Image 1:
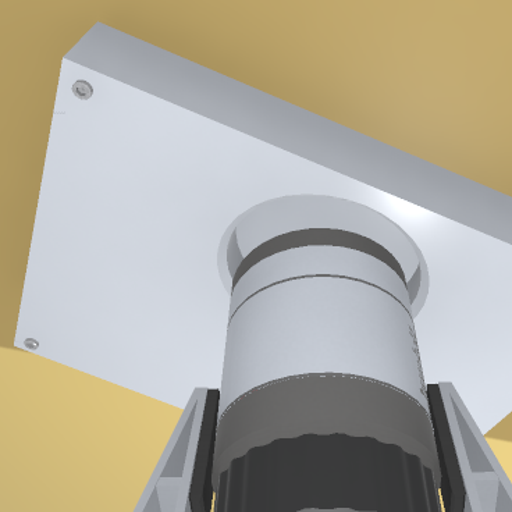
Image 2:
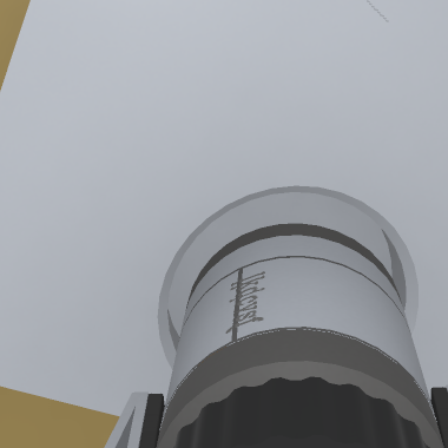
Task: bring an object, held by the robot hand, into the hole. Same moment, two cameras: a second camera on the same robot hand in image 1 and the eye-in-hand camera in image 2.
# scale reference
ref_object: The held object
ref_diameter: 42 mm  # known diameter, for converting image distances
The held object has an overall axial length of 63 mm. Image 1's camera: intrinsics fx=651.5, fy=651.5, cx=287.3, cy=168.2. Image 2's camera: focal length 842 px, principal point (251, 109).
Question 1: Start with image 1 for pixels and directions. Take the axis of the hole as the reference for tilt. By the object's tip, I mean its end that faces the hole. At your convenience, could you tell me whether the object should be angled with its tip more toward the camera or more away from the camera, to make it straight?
Toward

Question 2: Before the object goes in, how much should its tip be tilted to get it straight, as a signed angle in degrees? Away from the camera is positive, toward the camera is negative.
-1.5°

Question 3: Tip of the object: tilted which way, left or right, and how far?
9.3° to the left

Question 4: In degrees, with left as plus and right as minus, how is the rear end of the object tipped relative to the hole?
-9.3°

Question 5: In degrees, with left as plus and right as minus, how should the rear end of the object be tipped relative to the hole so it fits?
+9.3°
